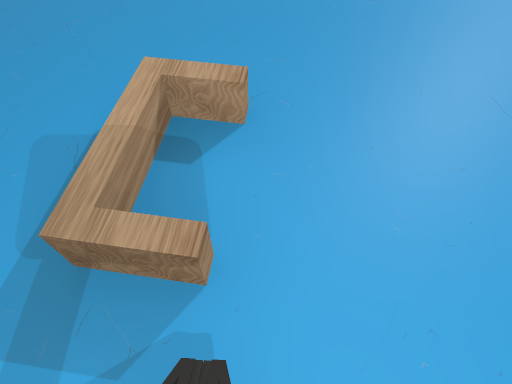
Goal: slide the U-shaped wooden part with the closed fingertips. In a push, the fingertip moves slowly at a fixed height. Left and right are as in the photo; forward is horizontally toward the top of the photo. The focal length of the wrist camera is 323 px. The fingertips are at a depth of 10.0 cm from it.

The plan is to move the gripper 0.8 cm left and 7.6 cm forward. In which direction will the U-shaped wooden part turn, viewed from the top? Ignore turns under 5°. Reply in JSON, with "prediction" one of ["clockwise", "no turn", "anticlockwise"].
{"prediction": "anticlockwise"}

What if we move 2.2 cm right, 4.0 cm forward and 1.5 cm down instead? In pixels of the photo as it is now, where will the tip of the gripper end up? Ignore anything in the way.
[268, 263]

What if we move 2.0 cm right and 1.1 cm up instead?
[269, 361]

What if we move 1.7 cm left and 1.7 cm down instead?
[160, 372]
